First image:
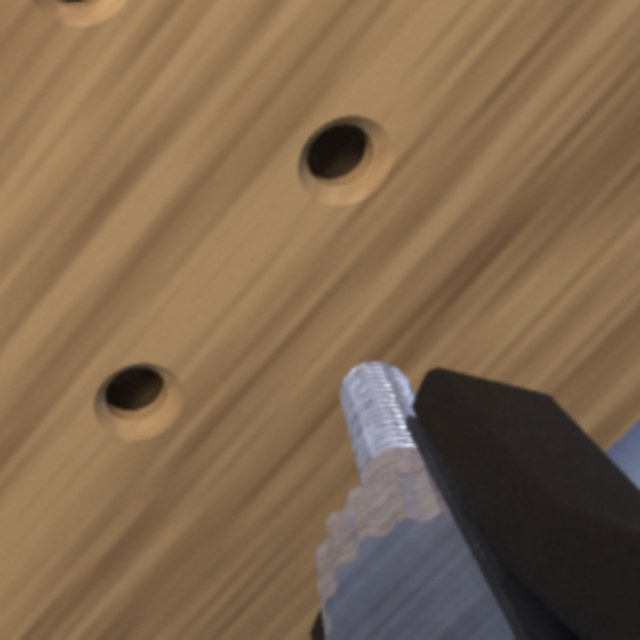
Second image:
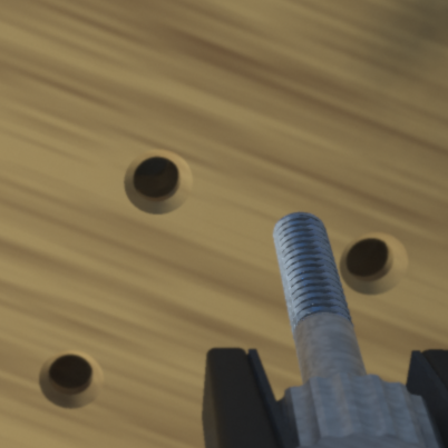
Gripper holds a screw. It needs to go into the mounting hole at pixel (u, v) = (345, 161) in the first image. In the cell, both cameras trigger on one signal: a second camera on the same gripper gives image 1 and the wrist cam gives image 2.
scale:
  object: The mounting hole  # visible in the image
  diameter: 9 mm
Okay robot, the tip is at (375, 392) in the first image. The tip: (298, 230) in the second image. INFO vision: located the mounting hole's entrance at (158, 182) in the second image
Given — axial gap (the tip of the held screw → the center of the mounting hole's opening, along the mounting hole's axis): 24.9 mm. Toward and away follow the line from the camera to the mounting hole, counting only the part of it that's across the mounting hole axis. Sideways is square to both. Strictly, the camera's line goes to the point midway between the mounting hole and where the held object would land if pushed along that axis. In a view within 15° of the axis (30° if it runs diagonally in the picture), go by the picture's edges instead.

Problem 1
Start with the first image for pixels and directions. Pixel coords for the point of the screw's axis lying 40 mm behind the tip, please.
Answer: (442, 598)
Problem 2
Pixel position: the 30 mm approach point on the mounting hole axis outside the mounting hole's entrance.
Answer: (454, 275)
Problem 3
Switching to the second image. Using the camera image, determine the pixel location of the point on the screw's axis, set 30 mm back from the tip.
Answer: (336, 387)
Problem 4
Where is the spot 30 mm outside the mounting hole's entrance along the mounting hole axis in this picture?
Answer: (185, 244)
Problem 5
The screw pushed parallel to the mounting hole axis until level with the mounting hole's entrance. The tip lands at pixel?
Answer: (258, 180)
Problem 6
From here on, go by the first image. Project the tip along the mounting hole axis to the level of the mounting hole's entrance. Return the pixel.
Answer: (300, 283)
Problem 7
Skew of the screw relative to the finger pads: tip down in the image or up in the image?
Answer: Down
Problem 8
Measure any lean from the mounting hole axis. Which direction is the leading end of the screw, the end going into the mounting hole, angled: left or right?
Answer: right
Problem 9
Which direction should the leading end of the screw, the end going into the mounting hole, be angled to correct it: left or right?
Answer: left
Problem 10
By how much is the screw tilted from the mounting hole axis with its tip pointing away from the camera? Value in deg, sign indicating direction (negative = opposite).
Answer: 19
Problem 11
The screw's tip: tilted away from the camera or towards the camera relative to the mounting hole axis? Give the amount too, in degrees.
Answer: Away, 19°
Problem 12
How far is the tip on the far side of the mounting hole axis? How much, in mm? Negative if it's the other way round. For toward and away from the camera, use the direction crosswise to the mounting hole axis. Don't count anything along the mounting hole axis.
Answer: 11.1
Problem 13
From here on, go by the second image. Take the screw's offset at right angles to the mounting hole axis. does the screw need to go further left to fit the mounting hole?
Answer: yes
